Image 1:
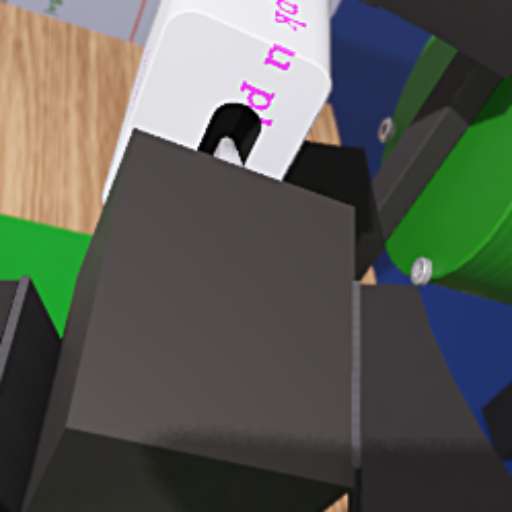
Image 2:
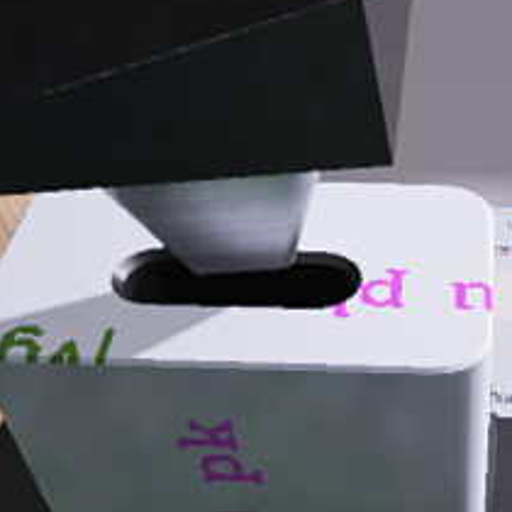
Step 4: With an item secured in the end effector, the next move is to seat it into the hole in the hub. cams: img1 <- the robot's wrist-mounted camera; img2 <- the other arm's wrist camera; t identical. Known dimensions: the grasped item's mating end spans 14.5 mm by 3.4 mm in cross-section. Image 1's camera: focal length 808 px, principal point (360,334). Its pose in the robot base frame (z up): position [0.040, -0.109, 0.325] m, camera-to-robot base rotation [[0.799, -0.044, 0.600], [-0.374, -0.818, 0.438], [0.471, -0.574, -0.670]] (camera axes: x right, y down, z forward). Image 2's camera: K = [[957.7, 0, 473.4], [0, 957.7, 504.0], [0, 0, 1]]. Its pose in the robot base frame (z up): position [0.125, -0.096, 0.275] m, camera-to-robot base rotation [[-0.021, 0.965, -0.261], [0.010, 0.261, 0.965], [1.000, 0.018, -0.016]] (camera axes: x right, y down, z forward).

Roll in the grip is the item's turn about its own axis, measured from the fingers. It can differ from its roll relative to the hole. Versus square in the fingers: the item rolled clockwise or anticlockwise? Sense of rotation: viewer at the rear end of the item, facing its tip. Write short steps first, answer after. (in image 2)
Across its tip, its midline runs from (192,266) to (293,259)
Square in the fingers, that would run from (193,281) to (291,245)
So it's rolled about 26° clockwise
Final answer: clockwise

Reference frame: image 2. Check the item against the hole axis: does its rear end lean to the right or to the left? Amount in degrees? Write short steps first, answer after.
Tip at (242,263)
10 mm back along its center line: (196,134)
If it were straight, that would be at (216,130)
The difference has a component of 20.5 px to the left
At about 16.41 px/mm, that's 20.5 / 16.41 = 1.2 mm
Its rear end leans asin(1.2 / 10) = 7° that way, so its tip points to the right
Final answer: 7° left

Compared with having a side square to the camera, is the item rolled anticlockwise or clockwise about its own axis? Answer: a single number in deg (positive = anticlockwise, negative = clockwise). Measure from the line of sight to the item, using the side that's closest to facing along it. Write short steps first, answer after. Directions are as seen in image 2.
Across its tip, its midline runs from (192,266) to (293,259)
Square to the camera, that would run from (192,278) to (292,247)
So it's rolled about 21° clockwise
Final answer: -21

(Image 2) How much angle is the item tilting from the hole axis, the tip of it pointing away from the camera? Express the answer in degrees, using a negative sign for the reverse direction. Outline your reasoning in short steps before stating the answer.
Tip at (242,263)
10 mm back along its center line: (196,134)
If it were straight, that would be at (216,130)
The difference has a component of 0.1 px nearer to the camera
At about 8.46 px/mm, that's 0.1 / 8.46 = 0.0 mm
Its rear end leans asin(0.0 / 10) = 0° that way
Final answer: 0

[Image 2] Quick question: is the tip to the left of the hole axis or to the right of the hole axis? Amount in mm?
0.6 mm right
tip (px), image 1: (219,157)
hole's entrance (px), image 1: (221,156)
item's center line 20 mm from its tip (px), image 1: (204,274)
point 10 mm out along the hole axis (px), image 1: (214,204)
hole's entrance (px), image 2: (237,277)
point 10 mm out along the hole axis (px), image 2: (210,147)
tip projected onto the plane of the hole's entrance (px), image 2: (245,274)
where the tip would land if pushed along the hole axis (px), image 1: (220,152)

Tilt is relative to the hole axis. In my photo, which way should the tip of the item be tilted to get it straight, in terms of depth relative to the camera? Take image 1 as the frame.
Away from the camera
